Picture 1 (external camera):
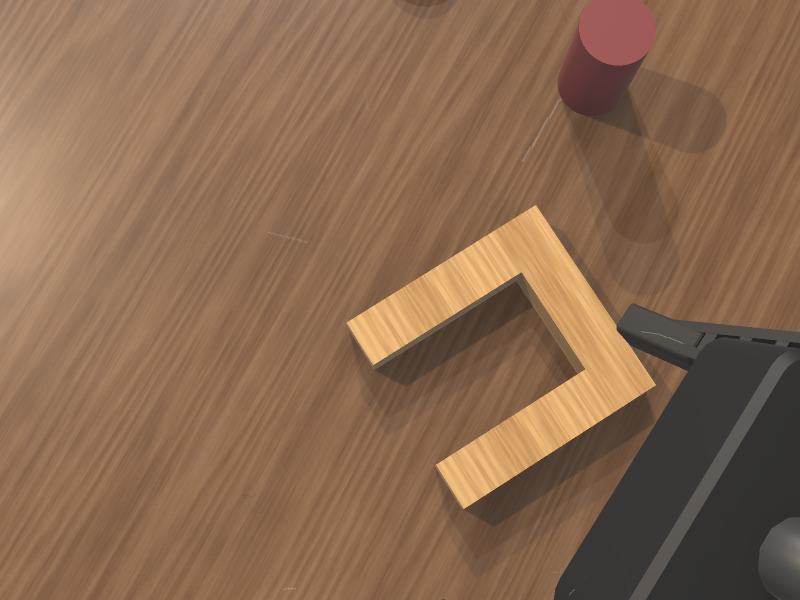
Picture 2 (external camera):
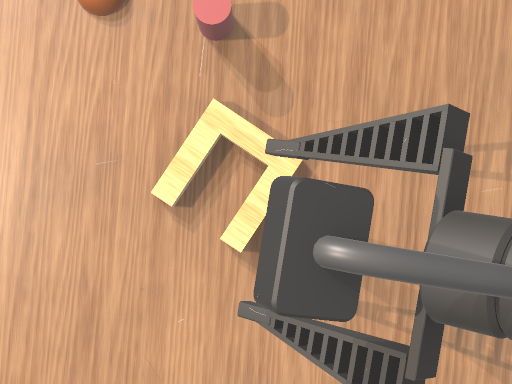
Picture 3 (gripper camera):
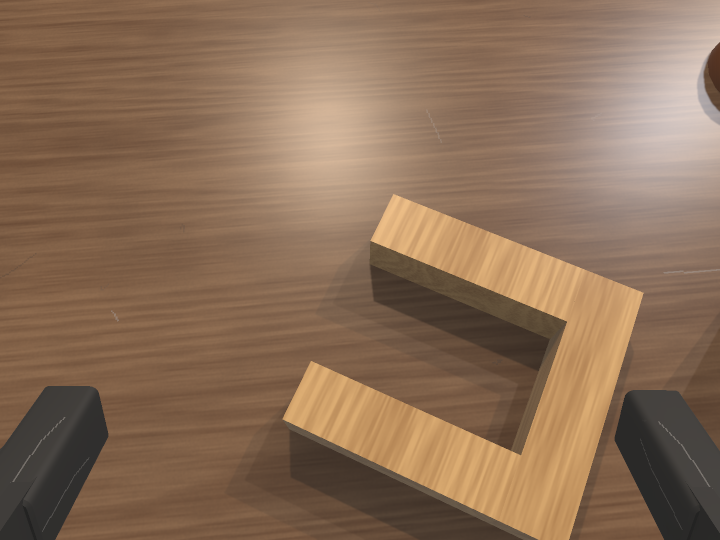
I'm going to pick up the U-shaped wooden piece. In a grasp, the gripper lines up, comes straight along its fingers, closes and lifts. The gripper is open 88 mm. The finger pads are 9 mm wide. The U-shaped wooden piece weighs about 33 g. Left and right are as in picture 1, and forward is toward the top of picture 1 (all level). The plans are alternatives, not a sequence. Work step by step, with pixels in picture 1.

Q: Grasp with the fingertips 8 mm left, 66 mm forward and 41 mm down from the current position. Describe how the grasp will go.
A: Open fingertips: (419, 376) and (568, 153)
Their height above the table: 32 mm
Way in: clear.
Between the pads: nothing. They close 15 mm to the side of it.
Answer: The fingers miss it, and close on air.

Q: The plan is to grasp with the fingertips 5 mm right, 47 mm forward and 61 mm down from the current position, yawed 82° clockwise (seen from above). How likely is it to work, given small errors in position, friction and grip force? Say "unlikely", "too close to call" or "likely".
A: Open fingertips: (413, 273) and (649, 385)
Their height above the table: 12 mm
Way in: a finger hits the U-shaped wooden piece at (376, 303).
Answer: unlikely

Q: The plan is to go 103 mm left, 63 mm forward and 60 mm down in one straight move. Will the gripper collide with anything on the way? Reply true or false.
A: Path of the gripper's tip: (538, 468) to (210, 282)
Height above the table: 72 mm to 13 mm
Nothing is in the way.
Answer: false

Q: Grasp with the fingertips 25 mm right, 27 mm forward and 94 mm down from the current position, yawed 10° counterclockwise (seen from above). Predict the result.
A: Open fingertips: (529, 508) and (619, 286)
Their height above the table: -22 mm
Way in: a finger hits the table at (722, 310).
Answer: A finger hits the table on the way in.

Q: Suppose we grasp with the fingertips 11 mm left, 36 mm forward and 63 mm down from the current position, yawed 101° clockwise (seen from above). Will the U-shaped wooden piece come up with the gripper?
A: Open fingertips: (391, 271) and (577, 454)
Their height above the table: 10 mm
Way in: clear.
The fingers overlap it by 16 mm from their tips.
Width at the pads: 77 mm
Once gripped, the pads press on it about 15° from head-on.
Weight: about 33 g
Center of mass: (513, 347)
The pads can hold that.
Answer: Yes.

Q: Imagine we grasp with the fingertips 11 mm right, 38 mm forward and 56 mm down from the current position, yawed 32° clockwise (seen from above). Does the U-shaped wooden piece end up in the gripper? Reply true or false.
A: Open fingertips: (428, 408) and (666, 299)
Their height above the table: 16 mm
Way in: clear.
The fingers overlap it by 7 mm from their tips.
Width at the pads: 19 mm
Once gripped, the pads press on it head-on.
Weight: about 33 g
Center of mass: (513, 347)
The pads can hold that.
Answer: true
